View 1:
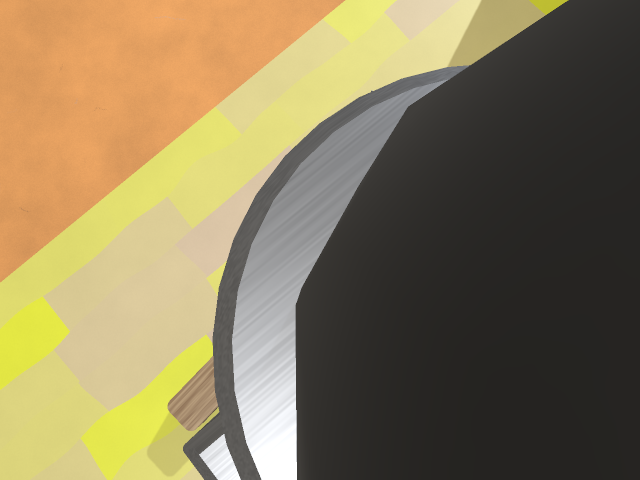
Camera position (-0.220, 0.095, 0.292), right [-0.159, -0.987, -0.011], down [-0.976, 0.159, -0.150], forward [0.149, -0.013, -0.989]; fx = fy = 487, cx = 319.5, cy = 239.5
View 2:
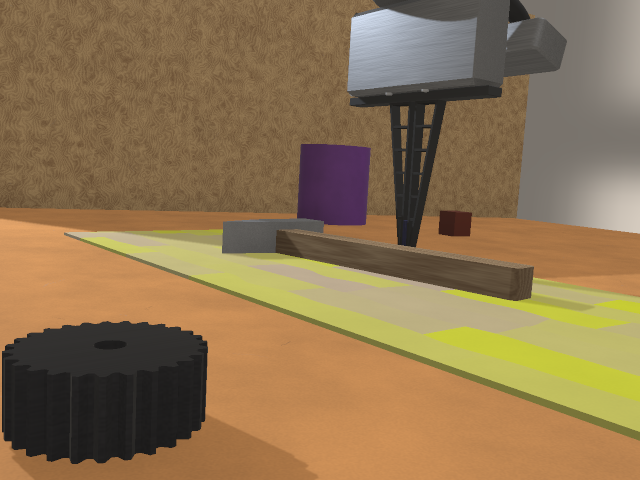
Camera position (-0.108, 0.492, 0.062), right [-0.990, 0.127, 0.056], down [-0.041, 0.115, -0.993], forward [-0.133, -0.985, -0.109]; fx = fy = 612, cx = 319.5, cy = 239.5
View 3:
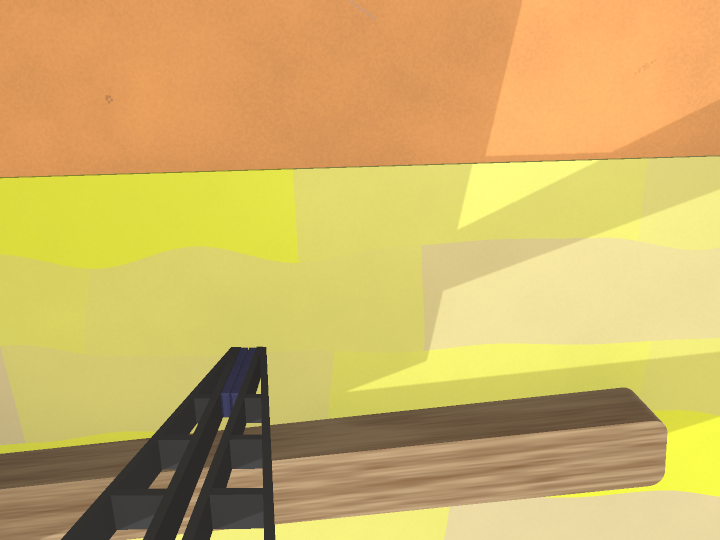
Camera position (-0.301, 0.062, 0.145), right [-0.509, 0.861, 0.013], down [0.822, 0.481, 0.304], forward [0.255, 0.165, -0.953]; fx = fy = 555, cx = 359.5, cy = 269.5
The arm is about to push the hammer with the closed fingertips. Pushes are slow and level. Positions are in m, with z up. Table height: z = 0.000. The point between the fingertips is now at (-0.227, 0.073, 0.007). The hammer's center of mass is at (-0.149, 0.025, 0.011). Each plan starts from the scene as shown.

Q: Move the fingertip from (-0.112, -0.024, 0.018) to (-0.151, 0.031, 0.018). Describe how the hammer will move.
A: It slides along with almost no turn.

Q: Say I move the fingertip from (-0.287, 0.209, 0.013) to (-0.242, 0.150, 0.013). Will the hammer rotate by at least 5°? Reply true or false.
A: false

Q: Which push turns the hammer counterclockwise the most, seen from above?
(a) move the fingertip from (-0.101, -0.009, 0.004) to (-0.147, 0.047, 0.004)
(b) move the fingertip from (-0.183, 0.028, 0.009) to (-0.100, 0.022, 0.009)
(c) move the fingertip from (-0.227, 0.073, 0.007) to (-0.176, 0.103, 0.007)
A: (a)
